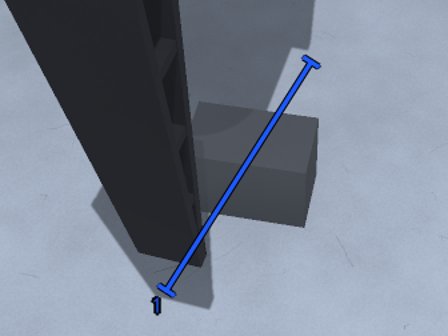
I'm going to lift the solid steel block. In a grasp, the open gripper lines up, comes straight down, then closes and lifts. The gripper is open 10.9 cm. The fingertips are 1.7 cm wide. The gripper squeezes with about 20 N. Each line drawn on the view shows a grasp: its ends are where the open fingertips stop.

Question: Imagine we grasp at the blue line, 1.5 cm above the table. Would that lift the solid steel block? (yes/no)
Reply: yes
